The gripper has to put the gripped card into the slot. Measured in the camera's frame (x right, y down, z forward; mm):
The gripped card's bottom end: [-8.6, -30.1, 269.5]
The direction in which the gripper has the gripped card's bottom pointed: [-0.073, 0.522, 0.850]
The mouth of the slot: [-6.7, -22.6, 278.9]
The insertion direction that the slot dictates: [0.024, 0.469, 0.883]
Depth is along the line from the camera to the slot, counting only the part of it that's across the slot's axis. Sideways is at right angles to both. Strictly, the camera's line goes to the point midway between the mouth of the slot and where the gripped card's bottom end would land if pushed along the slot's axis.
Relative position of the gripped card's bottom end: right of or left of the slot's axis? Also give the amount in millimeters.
left, 1.4 mm
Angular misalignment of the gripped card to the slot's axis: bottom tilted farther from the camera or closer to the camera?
closer
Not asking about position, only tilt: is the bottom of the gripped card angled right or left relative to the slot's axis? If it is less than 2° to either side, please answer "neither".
left
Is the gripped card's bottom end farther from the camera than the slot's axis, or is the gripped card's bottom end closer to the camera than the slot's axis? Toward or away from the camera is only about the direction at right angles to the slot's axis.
farther
